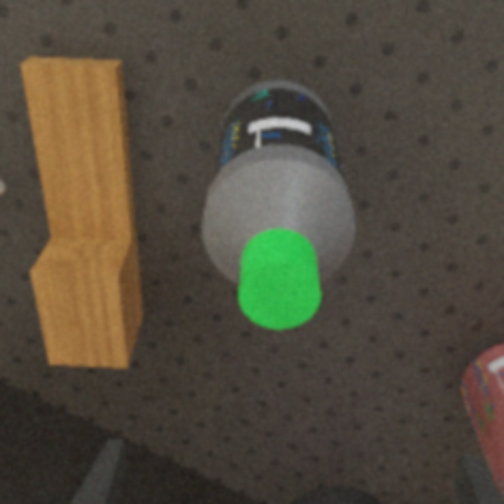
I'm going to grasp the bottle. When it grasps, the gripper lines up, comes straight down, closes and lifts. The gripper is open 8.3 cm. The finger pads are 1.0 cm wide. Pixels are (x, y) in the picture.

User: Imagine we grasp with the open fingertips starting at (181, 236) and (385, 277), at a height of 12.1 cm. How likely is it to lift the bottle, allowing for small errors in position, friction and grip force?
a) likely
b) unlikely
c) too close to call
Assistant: a
